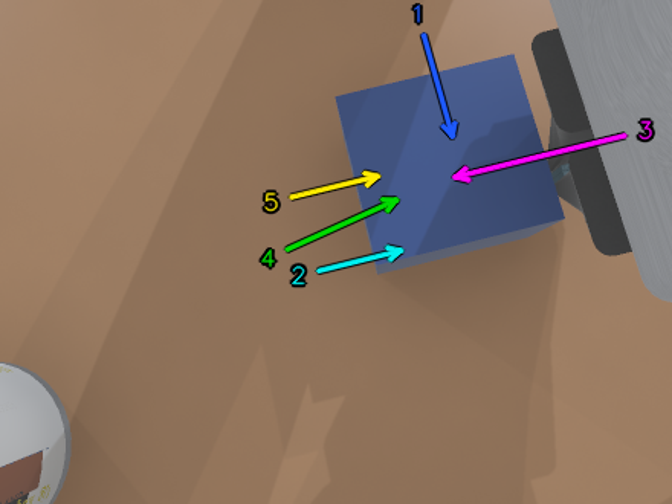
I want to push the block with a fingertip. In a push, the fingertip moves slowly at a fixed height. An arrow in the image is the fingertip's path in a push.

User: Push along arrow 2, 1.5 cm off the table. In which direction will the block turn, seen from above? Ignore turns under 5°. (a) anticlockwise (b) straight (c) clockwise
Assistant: a
